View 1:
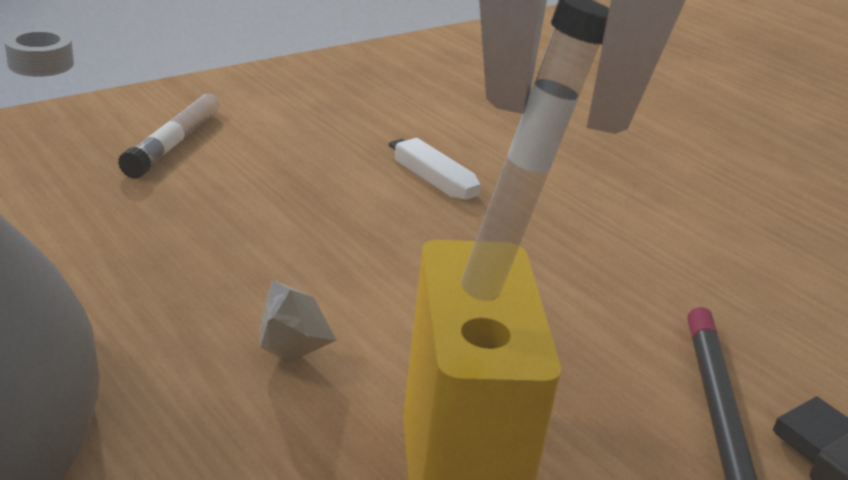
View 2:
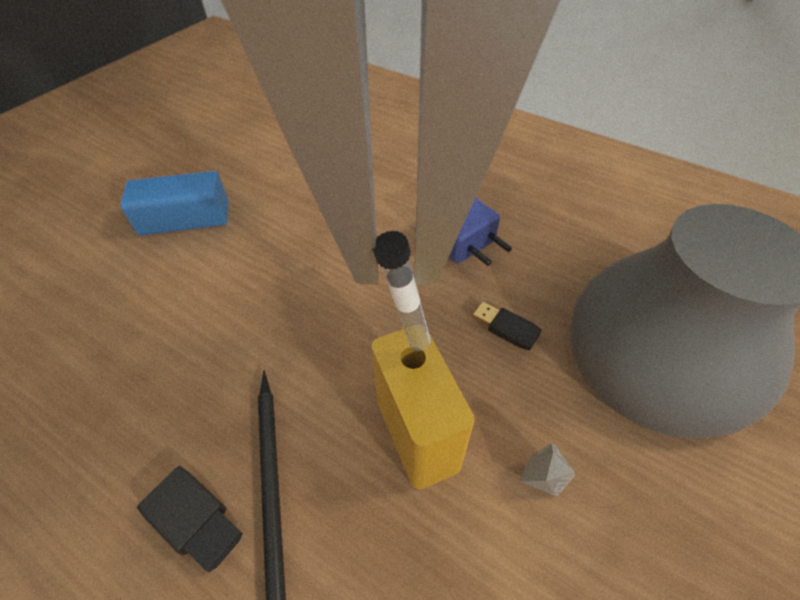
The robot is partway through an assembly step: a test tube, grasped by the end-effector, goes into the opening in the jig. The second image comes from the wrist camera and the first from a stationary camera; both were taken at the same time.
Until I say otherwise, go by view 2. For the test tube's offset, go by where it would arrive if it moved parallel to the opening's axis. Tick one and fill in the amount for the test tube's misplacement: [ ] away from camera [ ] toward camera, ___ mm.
Away from camera, 0.8 mm
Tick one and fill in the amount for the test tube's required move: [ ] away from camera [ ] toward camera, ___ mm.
Toward camera, 0.8 mm
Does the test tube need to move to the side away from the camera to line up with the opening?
No
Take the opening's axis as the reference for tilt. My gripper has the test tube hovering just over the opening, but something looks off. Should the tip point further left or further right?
Further left.
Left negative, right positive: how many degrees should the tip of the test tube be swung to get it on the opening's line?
-9°
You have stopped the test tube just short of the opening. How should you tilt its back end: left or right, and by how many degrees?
Right, 9°
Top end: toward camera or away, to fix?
away
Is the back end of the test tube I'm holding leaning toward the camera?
Yes.
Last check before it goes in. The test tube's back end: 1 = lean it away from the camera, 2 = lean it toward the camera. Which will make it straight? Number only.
1
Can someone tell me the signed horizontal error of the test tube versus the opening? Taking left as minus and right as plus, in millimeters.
+2.7 mm
